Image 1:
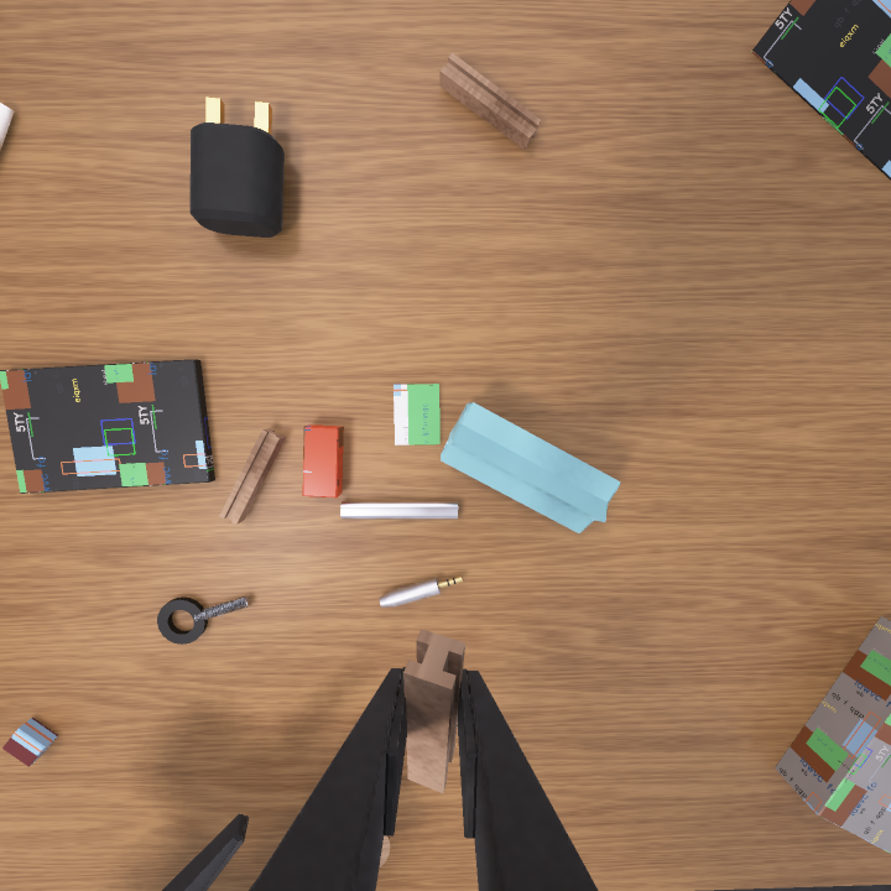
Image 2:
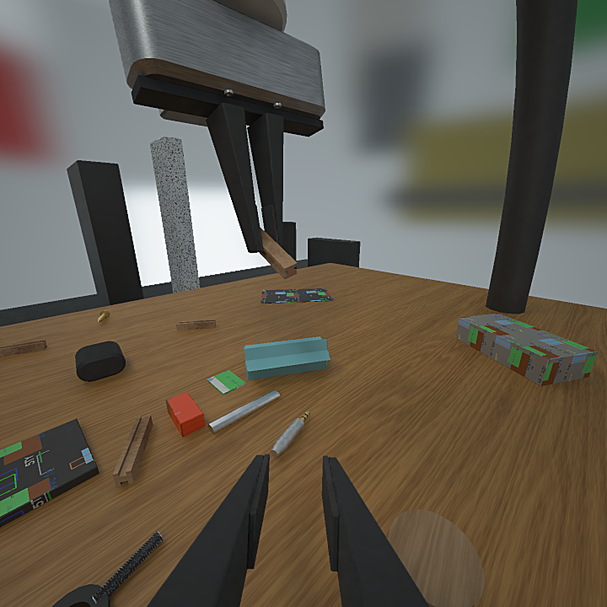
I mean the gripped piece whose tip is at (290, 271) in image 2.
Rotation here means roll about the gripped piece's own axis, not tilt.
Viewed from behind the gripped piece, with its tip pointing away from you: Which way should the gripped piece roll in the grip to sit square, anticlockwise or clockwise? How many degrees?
17 degrees anticlockwise
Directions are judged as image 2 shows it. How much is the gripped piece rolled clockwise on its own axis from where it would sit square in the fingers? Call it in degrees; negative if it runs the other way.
-17
